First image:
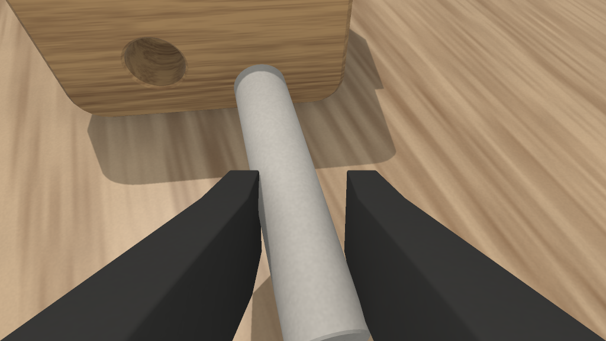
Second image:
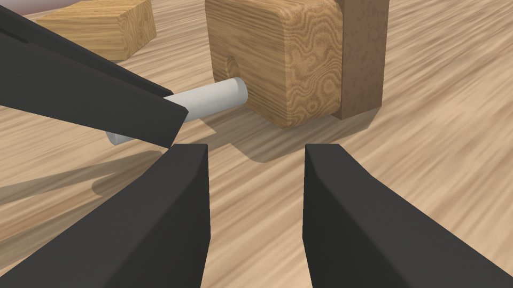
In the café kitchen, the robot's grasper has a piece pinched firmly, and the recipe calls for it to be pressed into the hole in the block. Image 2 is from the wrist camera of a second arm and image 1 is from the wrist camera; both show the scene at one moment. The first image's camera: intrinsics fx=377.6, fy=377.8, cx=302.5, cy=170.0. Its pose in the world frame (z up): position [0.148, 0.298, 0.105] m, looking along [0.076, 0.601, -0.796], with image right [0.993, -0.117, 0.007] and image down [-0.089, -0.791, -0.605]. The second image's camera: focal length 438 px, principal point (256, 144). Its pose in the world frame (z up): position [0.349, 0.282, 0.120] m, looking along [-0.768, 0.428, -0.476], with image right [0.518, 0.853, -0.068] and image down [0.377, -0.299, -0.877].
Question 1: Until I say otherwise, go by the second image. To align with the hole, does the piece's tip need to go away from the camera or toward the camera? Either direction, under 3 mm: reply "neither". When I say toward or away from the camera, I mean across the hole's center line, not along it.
away
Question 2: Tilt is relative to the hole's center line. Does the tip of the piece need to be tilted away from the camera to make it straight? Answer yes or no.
no
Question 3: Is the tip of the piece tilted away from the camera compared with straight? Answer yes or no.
yes
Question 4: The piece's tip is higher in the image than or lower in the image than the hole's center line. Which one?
lower
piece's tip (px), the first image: (259, 86)
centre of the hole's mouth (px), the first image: (155, 65)
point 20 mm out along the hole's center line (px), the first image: (146, 110)
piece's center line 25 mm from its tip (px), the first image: (275, 146)
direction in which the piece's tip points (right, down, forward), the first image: [-0.23, -0.75, 0.61]
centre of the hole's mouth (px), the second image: (232, 70)
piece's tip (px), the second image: (239, 90)
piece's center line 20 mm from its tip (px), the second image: (209, 99)
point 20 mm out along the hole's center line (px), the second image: (203, 77)
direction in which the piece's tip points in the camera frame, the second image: [0.79, -0.31, 0.53]
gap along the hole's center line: 12.7 mm
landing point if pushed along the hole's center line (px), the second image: (259, 85)
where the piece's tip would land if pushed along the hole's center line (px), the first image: (257, 60)
